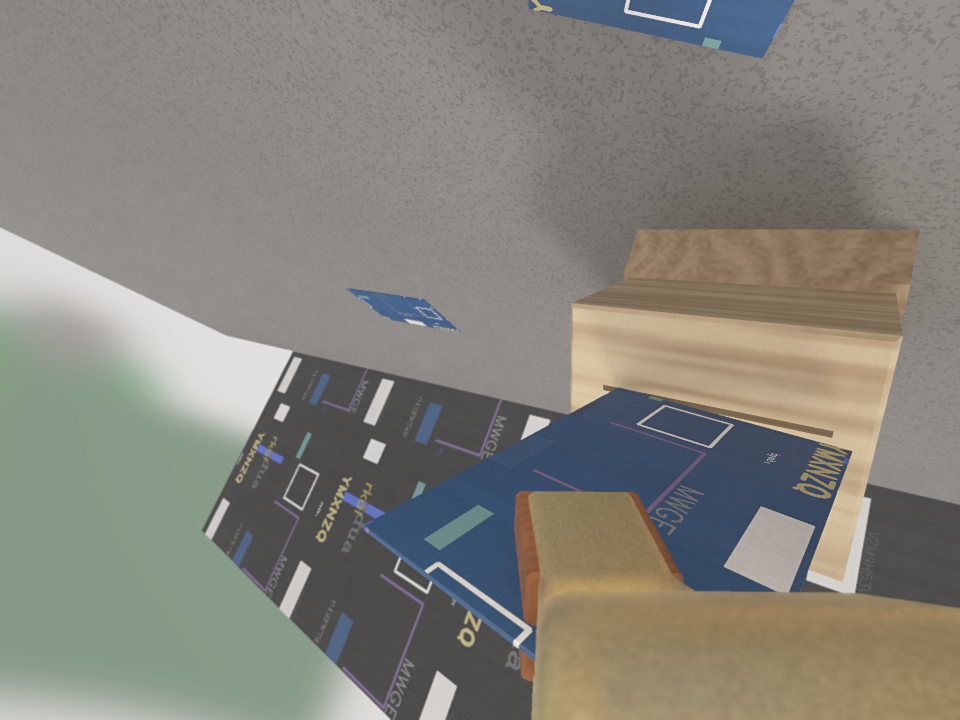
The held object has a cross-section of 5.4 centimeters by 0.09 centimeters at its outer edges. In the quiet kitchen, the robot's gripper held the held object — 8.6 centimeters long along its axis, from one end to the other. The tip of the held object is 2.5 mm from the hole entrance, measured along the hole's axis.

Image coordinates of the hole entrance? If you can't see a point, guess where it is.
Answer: x=702, y=407
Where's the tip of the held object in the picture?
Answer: x=718, y=415
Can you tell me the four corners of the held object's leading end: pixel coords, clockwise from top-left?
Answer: x=623, y=388, x=844, y=448, x=843, y=452, x=623, y=391
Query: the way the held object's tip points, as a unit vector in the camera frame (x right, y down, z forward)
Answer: [0.68, -0.22, 0.70]
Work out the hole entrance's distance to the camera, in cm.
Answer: 13.7 cm
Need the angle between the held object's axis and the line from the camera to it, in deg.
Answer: 25°
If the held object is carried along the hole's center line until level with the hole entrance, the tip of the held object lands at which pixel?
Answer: x=720, y=412
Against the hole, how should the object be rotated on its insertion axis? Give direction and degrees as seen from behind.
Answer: Anticlockwise 2°
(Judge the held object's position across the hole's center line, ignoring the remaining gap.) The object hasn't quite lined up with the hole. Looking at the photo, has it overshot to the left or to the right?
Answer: It has overshot to the right.
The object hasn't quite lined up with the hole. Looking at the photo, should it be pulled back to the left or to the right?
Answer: It should be pulled back to the left.
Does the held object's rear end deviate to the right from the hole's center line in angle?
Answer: no
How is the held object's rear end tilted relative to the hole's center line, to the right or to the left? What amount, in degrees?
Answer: left, 5°
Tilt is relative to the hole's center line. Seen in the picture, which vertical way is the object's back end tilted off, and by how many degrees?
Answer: Up, 3°
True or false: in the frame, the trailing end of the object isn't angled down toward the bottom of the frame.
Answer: True
